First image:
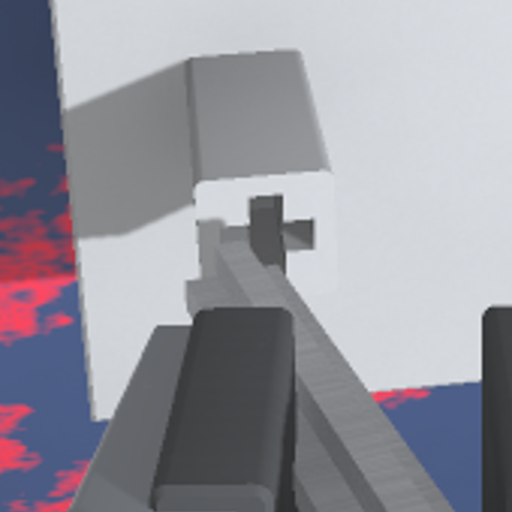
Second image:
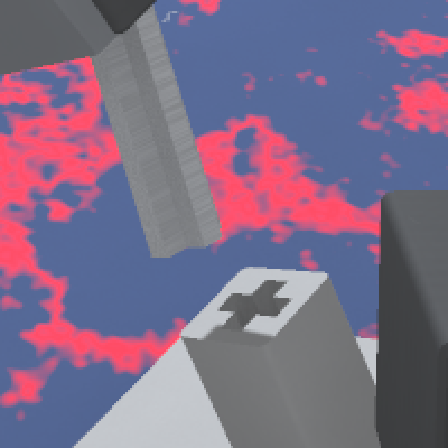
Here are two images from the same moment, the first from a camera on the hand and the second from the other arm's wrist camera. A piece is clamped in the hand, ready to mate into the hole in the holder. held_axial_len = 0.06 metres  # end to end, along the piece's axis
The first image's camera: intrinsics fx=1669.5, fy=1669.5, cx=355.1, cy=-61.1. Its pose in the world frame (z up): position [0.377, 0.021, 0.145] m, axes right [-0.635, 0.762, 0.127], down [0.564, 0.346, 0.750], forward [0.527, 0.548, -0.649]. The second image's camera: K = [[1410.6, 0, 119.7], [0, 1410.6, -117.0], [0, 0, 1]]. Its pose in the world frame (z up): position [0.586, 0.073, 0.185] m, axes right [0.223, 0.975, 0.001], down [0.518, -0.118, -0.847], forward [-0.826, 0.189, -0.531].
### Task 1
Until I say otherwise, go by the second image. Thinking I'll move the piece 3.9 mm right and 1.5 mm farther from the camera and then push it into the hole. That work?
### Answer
Not yet. Tilt the piece's tail end 7° left and 11° closer to the camera, pivoting on its tip. Then make that move, and push it straight in.
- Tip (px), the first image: (232, 286)
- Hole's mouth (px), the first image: (267, 238)
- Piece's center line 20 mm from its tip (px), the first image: (299, 391)
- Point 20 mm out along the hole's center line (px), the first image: (285, 351)
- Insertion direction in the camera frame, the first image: [-0.13, -0.31, 0.94]
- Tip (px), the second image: (187, 242)
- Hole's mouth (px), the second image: (253, 304)
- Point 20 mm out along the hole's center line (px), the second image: (185, 150)
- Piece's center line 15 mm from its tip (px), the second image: (147, 111)
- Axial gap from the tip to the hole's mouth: 10.7 mm
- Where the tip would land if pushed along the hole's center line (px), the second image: (224, 325)
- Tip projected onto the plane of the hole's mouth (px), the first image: (225, 229)
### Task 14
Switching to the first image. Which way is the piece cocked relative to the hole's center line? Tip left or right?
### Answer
Left
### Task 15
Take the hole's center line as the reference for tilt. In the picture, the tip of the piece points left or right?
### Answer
left
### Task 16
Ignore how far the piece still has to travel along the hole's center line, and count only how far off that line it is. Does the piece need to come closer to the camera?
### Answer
No.
